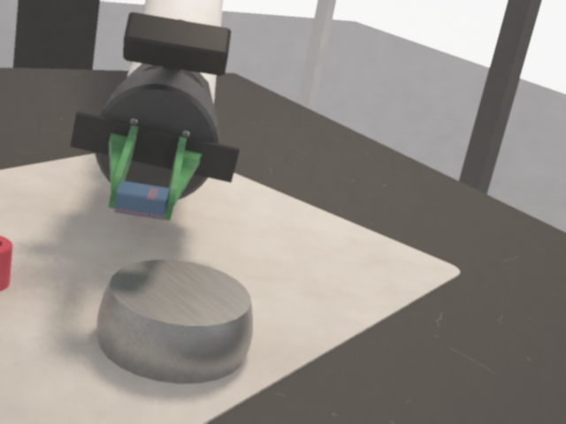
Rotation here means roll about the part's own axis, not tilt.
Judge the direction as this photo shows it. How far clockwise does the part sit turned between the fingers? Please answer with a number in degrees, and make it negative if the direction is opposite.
-4
